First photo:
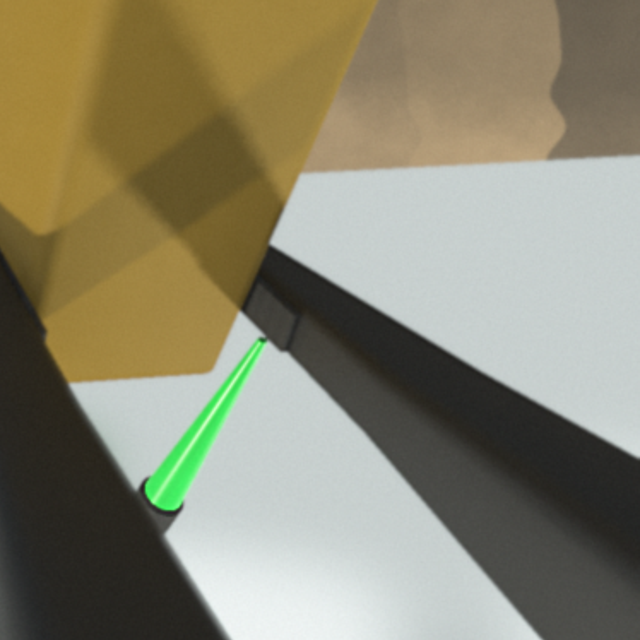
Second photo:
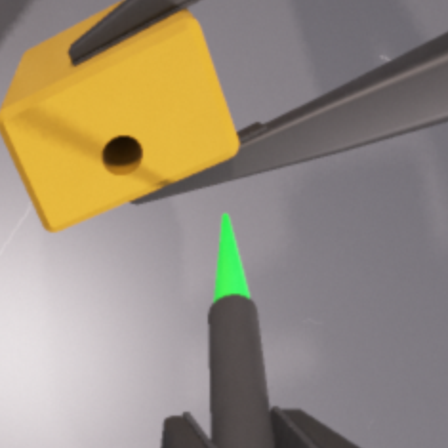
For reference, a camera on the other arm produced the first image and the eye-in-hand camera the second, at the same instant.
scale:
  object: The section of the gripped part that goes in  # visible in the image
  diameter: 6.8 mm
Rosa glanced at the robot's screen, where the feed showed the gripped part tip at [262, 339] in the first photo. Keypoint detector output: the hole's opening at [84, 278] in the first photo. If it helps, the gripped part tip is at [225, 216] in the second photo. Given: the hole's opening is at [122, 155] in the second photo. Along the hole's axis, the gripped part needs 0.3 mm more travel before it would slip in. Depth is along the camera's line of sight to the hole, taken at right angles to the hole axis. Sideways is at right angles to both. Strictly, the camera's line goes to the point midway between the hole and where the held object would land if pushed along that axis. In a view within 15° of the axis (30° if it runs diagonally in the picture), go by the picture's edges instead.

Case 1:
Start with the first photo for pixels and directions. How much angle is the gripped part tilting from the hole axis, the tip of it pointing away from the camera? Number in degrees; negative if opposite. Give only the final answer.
-4
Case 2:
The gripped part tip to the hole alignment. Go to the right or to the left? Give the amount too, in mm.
Left, 27.3 mm
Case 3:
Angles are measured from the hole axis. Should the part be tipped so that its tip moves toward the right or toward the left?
Its tip should move toward the left.
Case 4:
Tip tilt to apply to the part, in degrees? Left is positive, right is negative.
+4°
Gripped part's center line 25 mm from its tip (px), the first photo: [205, 428]
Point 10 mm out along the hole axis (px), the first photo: [72, 320]
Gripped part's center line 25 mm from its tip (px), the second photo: [228, 261]
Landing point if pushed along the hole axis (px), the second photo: [225, 216]
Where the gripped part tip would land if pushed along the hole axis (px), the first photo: [263, 338]
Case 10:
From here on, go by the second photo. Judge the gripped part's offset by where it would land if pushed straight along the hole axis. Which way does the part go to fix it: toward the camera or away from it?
Toward the camera, 20.9 mm.
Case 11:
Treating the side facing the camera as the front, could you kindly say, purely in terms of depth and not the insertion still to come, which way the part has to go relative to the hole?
Toward the front
